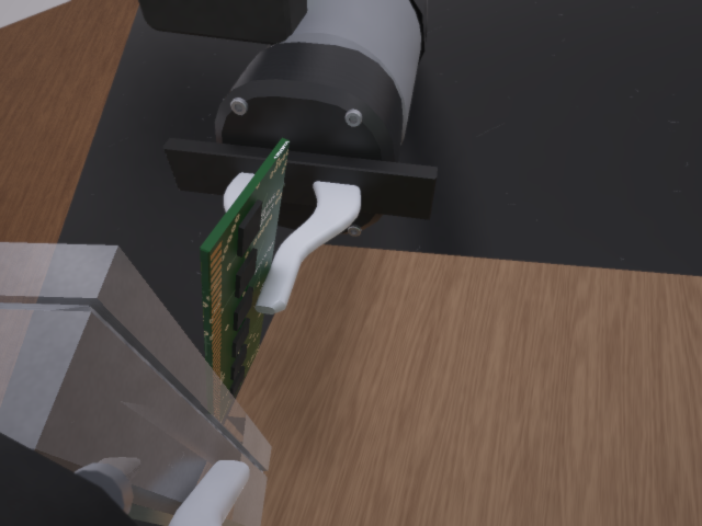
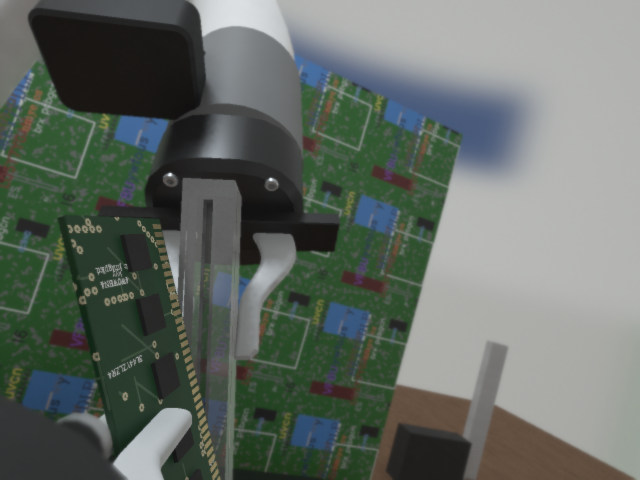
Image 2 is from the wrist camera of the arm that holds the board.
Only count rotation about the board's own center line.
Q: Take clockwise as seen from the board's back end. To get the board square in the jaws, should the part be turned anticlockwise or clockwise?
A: Clockwise

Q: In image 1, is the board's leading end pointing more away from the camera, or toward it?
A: Toward

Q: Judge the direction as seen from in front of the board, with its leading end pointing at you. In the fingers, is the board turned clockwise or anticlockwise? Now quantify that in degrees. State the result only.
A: Clockwise, 14°

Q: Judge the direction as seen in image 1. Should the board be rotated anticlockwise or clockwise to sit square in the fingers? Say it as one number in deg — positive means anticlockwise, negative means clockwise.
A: 14
